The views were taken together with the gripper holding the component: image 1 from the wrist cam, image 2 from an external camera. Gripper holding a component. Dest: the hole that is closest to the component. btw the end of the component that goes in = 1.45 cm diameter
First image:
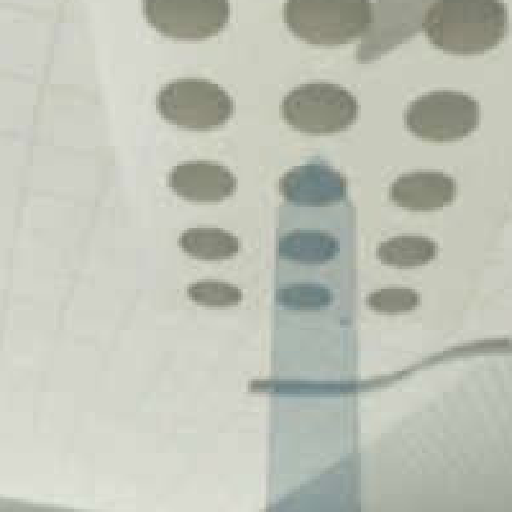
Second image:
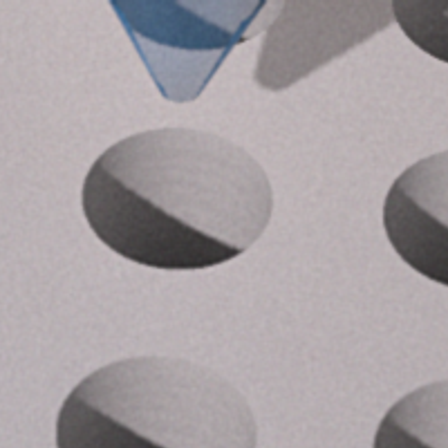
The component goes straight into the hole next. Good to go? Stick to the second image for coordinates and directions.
Yes. It's lined up and straight, so guide it straight in.
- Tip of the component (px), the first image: (317, 160)
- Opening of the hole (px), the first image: (319, 110)
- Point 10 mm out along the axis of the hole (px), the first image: (318, 146)
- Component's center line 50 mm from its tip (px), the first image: (314, 397)
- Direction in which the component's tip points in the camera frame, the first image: [0.00, -0.87, 0.50]
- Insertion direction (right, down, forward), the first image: [0.00, -0.87, 0.50]
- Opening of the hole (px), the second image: (177, 197)
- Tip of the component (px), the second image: (180, 86)
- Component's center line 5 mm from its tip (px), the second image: (182, 41)
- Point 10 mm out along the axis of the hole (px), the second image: (181, 114)
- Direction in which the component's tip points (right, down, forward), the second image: [-0.02, 0.53, 0.85]
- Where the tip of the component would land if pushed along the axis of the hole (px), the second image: (174, 199)
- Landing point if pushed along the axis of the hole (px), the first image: (318, 110)
